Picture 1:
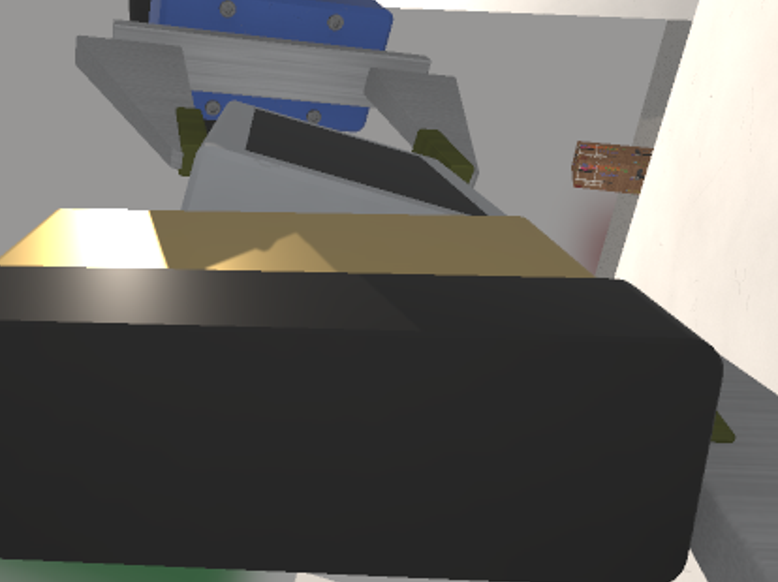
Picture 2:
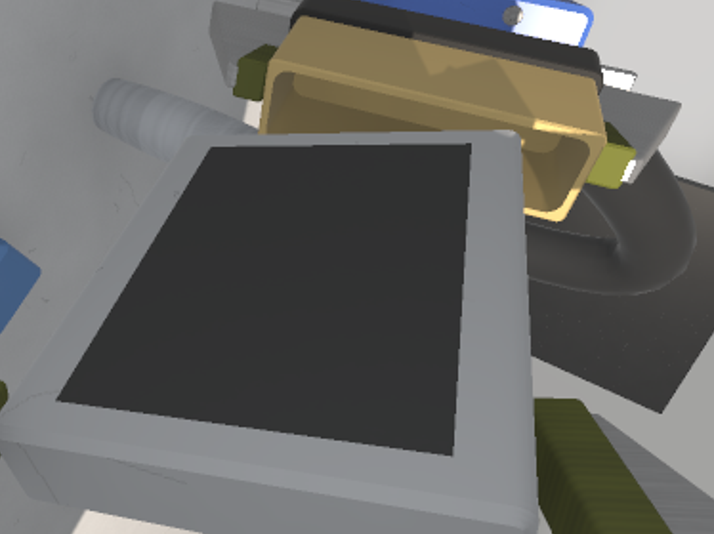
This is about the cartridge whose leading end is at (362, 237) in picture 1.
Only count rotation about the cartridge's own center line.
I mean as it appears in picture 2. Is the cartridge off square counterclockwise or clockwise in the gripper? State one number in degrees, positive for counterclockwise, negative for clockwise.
+9
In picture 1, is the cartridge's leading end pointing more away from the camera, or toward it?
toward
